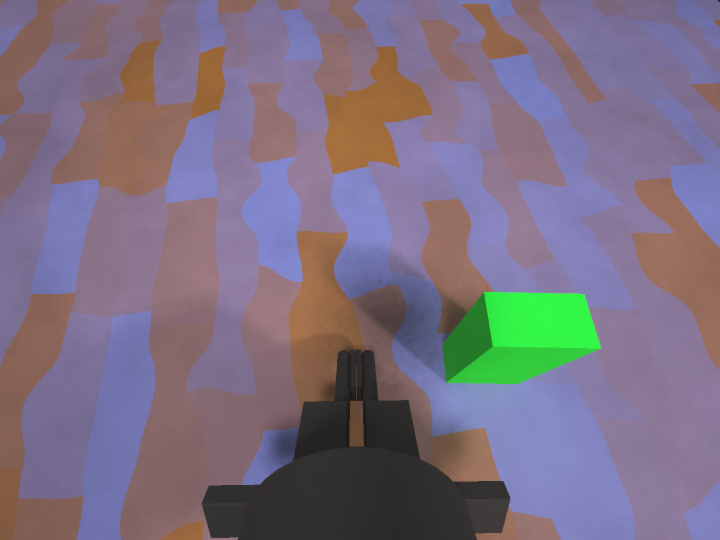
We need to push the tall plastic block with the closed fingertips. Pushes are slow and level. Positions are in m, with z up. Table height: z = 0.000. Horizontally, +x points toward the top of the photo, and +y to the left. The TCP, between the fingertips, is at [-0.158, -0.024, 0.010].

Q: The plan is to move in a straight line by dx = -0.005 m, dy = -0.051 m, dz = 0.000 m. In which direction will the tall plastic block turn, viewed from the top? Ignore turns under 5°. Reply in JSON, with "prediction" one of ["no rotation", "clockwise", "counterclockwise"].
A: {"prediction": "counterclockwise"}

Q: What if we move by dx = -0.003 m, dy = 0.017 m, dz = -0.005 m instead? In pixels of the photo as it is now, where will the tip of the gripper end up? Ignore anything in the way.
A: [320, 364]
